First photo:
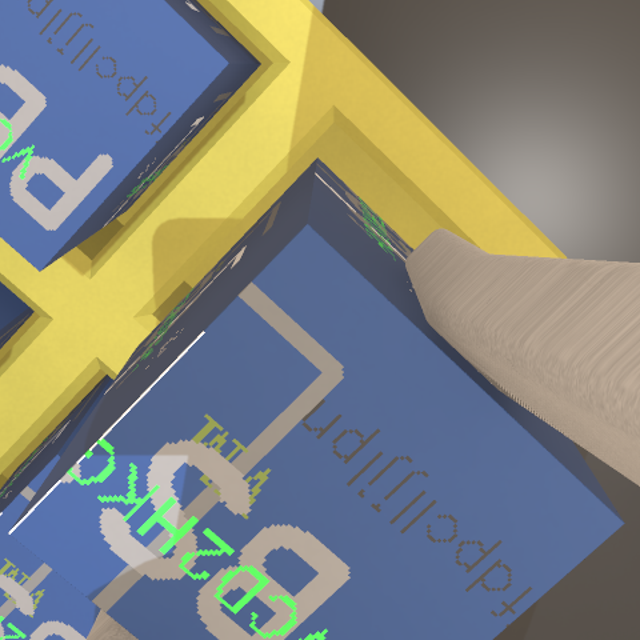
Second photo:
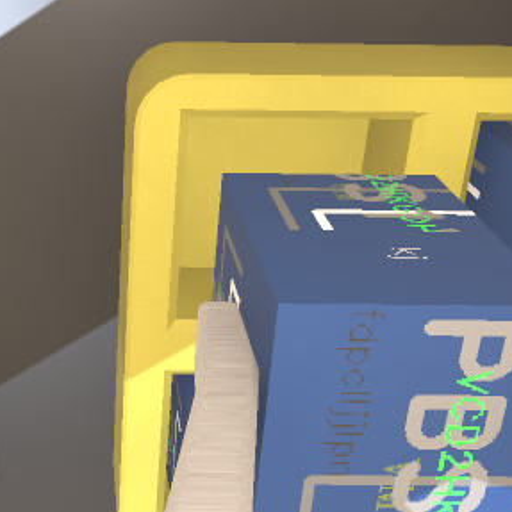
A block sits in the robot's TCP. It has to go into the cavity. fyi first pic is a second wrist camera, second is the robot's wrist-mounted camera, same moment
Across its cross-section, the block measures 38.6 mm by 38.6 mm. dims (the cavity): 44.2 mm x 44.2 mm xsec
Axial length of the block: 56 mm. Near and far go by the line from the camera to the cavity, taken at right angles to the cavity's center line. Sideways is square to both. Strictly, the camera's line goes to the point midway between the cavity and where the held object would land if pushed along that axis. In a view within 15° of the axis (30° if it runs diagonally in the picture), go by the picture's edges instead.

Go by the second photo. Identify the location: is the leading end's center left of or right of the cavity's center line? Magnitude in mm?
0 mm
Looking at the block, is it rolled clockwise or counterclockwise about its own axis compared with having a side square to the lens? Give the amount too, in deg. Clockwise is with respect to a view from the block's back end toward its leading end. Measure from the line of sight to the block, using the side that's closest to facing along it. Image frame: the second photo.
clockwise, 32°
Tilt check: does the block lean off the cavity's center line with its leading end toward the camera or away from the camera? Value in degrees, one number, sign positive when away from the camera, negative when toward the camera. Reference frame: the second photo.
0
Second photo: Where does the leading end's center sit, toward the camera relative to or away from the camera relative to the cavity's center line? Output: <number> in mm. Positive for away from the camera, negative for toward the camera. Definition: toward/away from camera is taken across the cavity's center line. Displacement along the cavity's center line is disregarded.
+2
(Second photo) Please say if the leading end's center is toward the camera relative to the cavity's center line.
no
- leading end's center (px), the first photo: (322, 344)
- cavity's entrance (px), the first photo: (337, 314)
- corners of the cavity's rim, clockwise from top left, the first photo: (334, 122), (526, 310), (341, 487), (149, 317)
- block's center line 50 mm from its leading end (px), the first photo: (316, 498)
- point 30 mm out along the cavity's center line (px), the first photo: (338, 371)
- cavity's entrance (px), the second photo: (290, 227)
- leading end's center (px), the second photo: (315, 272)
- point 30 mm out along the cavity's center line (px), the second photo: (323, 288)
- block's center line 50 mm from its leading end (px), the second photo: (388, 407)
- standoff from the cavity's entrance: 18 mm
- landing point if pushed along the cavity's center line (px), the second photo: (296, 236)
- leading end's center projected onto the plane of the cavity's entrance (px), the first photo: (323, 311)
